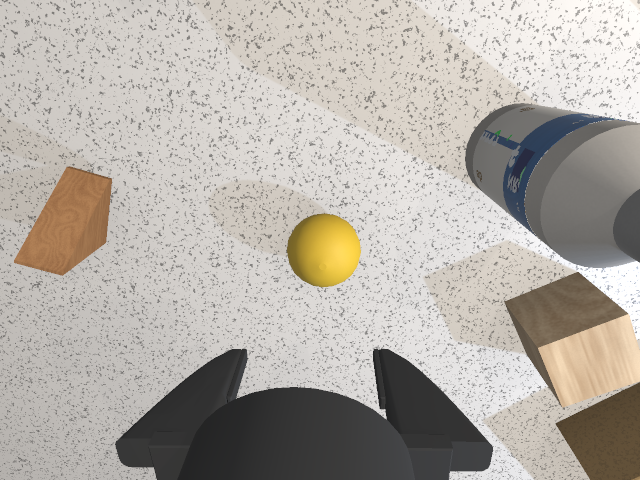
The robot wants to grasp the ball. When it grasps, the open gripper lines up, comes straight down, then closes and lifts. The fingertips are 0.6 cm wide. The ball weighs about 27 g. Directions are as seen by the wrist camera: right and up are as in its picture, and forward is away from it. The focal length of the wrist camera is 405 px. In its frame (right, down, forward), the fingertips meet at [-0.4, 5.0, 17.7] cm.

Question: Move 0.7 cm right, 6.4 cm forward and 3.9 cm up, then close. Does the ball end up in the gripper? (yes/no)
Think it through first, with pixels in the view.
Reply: Open fingertips: [278, 257] and [371, 257]
Their height above the table: 2.7 cm
Way in: clear.
The fingers overlap it by 1.7 cm from their tips.
Width at the pads: 4.2 cm
Once gripped, the pads press on it about 10° from head-on.
Weight: about 27 g
Center of mass: [323, 250], 0.3 cm horizontally from the middle of where it's gripped
The pads can hold that.
Answer: yes

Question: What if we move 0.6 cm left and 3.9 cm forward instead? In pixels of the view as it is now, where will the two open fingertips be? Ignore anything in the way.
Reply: [248, 333] and [351, 333]

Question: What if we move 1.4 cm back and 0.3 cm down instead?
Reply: [241, 369] and [377, 370]

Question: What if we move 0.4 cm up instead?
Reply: [247, 344] and [373, 344]

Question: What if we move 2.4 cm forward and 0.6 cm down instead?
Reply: [256, 351] and [366, 351]
